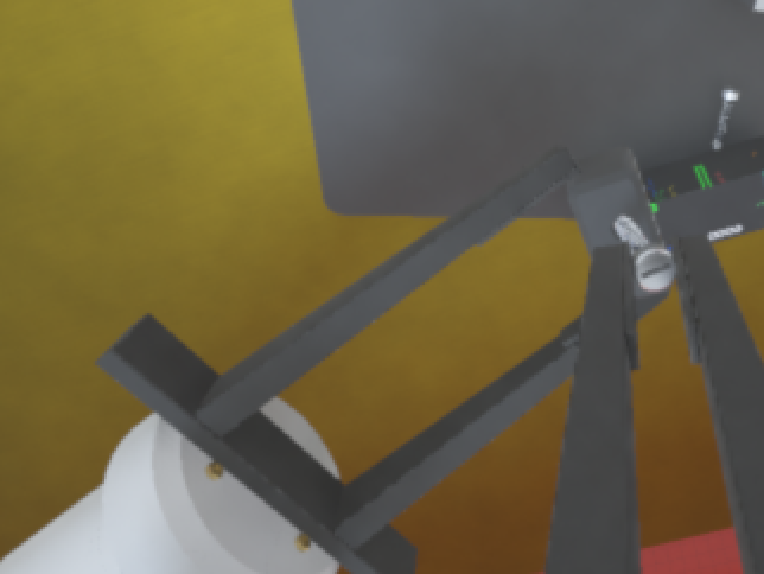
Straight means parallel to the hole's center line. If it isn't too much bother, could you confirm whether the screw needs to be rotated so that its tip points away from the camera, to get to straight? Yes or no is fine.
No
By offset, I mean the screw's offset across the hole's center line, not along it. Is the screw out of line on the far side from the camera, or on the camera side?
On the camera side, 2.4 mm.
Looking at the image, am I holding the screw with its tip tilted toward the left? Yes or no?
Yes
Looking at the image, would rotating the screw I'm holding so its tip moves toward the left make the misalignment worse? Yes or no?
Yes
